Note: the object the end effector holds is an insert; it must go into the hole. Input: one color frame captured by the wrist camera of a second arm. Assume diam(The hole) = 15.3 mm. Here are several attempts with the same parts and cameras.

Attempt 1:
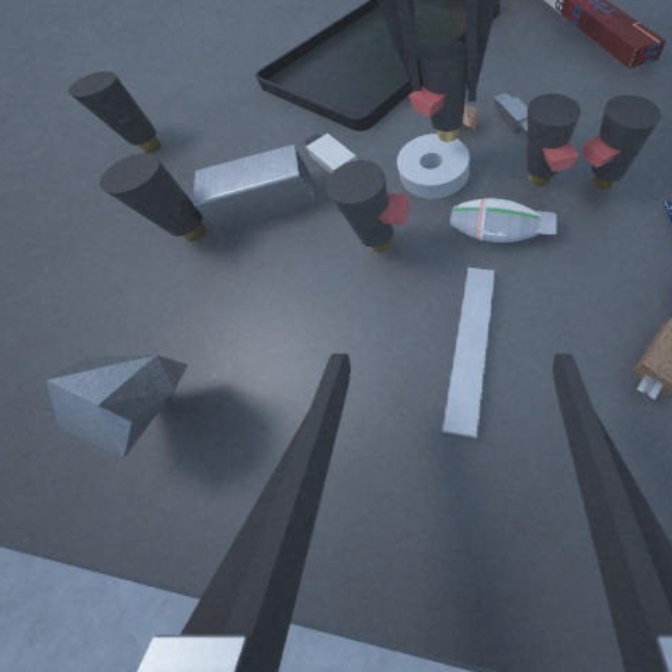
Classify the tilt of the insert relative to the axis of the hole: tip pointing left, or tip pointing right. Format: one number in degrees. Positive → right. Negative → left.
-1
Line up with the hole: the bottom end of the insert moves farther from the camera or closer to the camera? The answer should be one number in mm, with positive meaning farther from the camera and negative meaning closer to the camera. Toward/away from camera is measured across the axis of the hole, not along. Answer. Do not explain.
-9.3

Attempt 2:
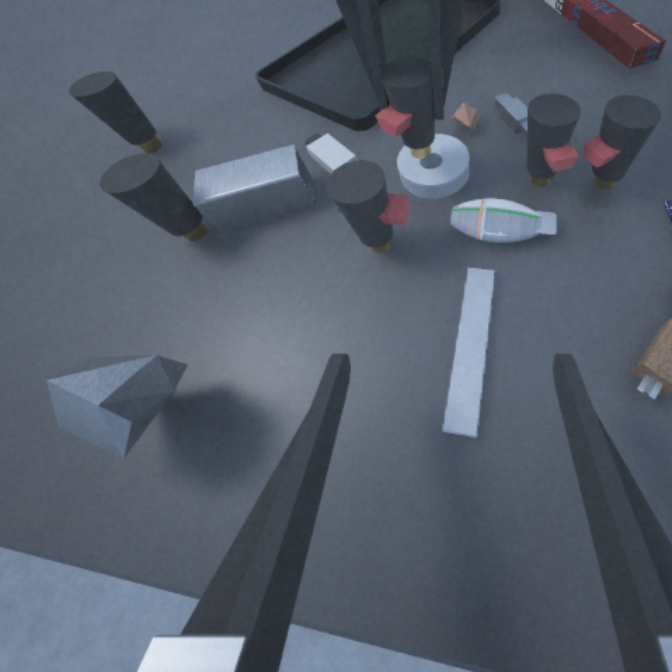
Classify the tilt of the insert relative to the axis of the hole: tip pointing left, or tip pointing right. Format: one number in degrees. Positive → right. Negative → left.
0
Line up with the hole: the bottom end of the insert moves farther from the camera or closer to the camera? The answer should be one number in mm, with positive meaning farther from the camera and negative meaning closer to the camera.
-0.9

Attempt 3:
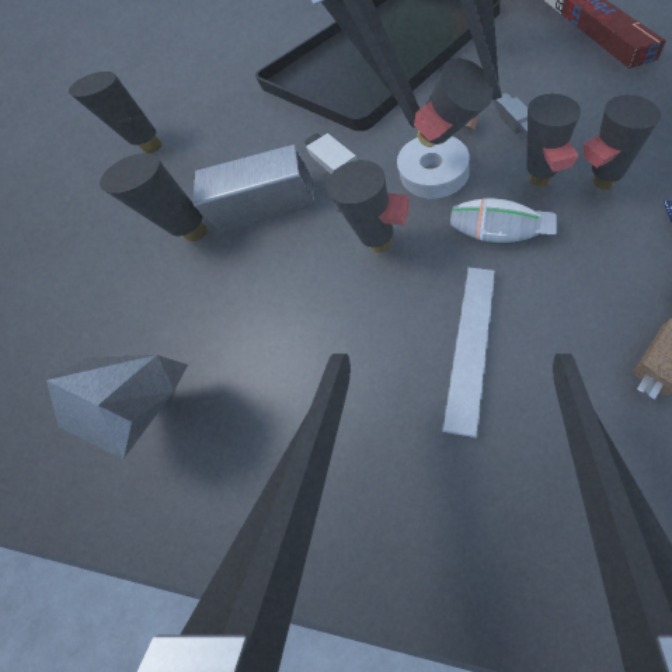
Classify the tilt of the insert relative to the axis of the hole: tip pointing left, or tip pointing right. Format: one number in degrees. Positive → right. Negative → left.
-24
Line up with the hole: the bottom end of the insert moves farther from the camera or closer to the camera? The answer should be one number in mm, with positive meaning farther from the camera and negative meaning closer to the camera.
0.5

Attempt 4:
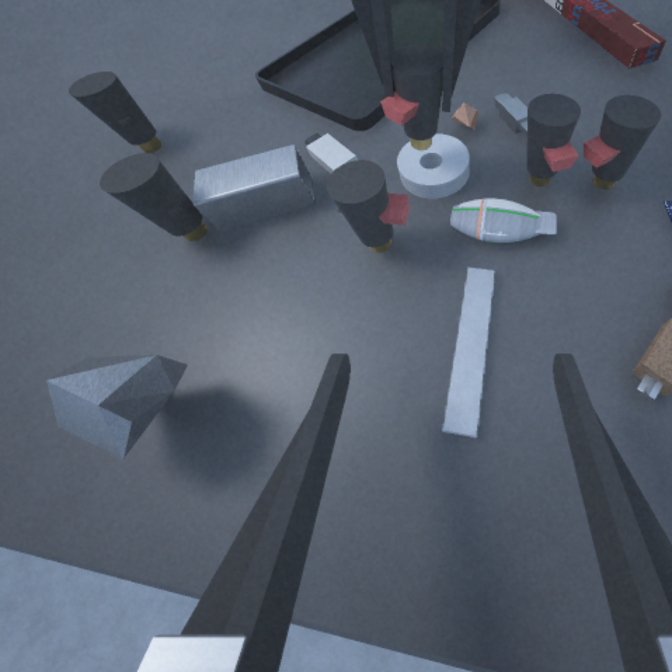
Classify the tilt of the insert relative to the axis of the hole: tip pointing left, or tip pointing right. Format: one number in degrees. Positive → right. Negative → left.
-5
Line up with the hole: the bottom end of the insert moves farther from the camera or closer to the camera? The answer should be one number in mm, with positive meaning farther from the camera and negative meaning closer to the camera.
-0.9
